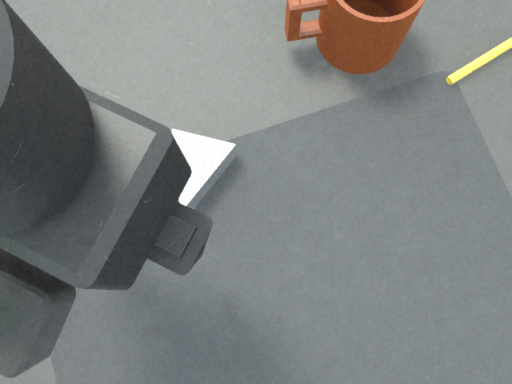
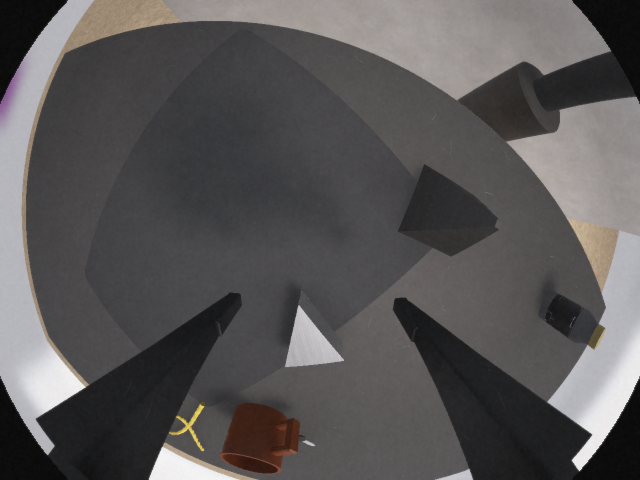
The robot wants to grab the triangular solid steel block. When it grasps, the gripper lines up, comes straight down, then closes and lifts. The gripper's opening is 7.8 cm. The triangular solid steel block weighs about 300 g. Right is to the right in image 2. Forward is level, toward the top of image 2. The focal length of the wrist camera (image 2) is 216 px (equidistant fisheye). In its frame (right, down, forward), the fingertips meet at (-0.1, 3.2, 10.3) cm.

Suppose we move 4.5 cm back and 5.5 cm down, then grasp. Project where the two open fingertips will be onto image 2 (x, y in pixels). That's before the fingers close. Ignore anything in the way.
(270, 317) and (366, 320)

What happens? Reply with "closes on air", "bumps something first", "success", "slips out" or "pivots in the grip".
success

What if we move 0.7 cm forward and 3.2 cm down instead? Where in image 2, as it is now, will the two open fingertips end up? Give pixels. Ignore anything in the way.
(257, 267) and (379, 270)

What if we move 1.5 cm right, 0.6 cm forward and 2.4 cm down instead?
(277, 274) and (405, 276)

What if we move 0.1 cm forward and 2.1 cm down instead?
(252, 281) and (382, 285)

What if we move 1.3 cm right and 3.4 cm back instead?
(271, 351) and (404, 350)

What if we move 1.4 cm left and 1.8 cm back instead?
(223, 325) and (363, 333)

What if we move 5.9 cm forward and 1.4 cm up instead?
(219, 180) and (414, 185)

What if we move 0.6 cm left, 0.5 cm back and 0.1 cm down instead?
(233, 306) and (380, 312)

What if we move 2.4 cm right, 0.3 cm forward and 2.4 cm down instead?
(293, 277) and (417, 278)
